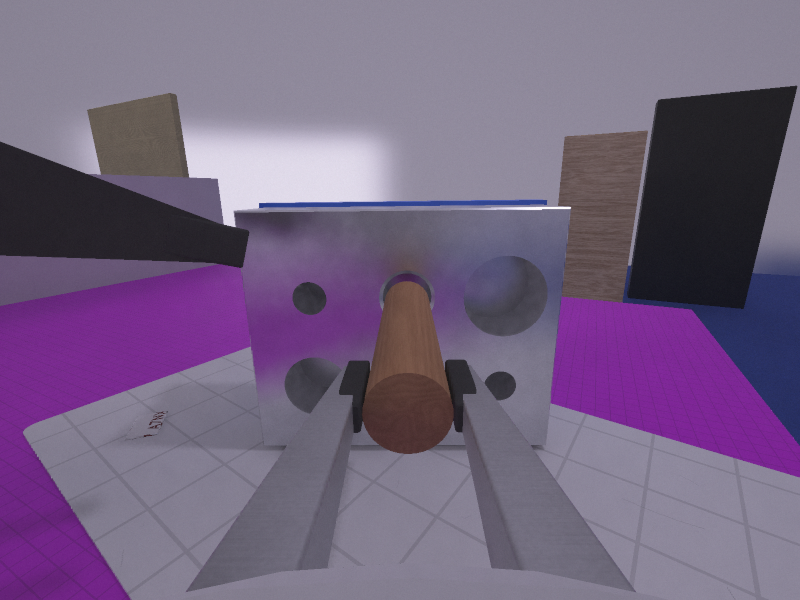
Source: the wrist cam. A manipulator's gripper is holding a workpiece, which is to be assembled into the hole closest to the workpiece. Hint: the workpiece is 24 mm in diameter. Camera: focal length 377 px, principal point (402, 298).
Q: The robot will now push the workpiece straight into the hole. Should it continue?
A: Yes. It's lined up and straight, so push it straight in.
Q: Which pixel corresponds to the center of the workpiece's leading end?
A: (406, 302)
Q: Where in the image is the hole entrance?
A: (407, 298)
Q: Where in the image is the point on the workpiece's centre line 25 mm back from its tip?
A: (407, 316)
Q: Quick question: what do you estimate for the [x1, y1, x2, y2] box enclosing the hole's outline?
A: [382, 274, 431, 321]
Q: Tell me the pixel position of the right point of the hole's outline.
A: (431, 298)
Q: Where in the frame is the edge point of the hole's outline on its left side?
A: (382, 297)
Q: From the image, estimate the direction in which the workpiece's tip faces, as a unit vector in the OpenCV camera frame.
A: [0.01, -0.26, 0.97]
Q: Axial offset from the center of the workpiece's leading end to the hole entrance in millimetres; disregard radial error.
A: 12 mm
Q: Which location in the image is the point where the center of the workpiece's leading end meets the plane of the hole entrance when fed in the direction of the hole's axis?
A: (406, 297)
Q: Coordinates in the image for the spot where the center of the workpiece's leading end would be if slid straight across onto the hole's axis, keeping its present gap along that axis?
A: (407, 303)
